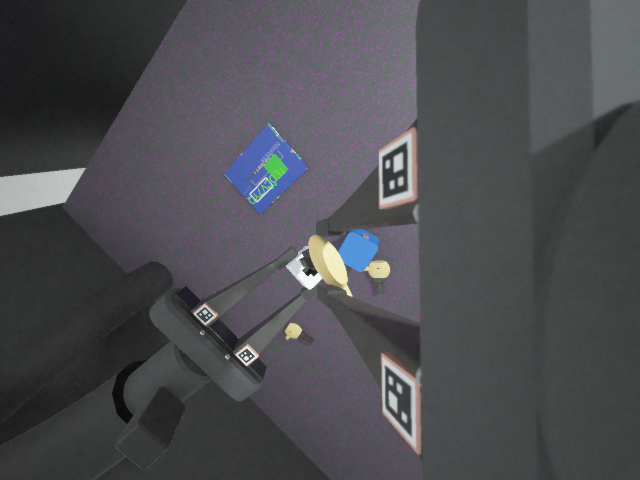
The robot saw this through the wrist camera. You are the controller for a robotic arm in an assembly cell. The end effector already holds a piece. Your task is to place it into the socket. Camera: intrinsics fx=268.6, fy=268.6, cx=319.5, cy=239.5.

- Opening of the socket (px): (311, 267)
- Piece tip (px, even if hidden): (308, 258)
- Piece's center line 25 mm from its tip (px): (317, 260)
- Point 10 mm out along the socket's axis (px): (313, 268)
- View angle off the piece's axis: 15°
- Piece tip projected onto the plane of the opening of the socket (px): (302, 257)
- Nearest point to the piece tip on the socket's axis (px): (318, 269)
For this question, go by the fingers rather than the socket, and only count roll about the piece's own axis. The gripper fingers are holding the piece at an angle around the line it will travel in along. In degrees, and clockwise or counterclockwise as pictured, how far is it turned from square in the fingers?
27 degrees, counterclockwise
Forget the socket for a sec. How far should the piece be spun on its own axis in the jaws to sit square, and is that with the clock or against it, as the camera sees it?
27 degrees with the clock
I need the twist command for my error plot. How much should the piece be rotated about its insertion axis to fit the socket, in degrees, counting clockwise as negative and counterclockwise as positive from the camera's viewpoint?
14°
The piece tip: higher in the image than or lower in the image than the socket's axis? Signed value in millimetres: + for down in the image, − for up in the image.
-9.2
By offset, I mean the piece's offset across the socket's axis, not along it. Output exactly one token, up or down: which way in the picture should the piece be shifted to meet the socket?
down
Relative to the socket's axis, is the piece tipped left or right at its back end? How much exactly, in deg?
0°
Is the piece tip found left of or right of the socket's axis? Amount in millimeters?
8.0 mm left
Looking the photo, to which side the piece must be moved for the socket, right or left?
Right
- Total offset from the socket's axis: 12.2 mm
